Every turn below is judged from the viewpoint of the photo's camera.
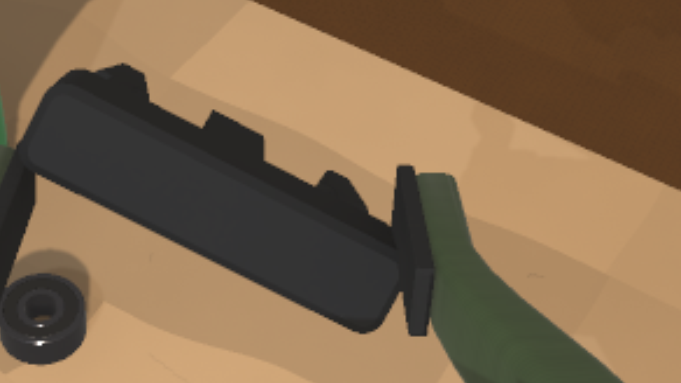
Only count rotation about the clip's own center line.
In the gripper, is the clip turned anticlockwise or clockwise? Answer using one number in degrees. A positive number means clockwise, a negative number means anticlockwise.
23.9
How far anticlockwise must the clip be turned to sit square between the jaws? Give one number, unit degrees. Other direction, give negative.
23.9
